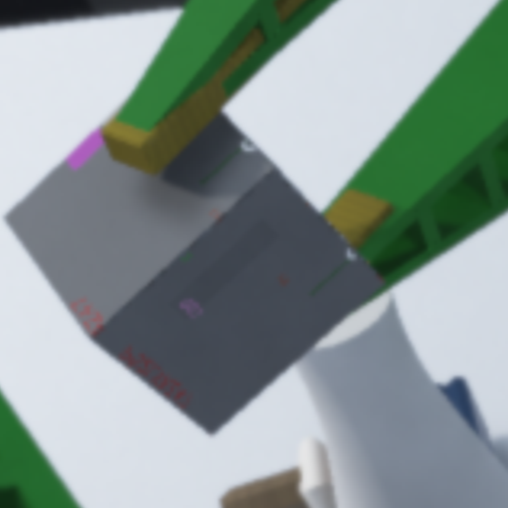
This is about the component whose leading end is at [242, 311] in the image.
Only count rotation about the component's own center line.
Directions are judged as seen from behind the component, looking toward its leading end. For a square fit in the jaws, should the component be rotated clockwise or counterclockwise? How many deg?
16.7° counterclockwise
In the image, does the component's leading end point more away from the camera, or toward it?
Toward
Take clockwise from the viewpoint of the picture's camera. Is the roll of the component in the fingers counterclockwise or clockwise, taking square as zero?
Counterclockwise
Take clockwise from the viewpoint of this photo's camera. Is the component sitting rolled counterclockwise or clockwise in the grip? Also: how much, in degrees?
16.7° counterclockwise
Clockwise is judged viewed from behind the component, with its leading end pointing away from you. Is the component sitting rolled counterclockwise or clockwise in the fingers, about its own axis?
Clockwise
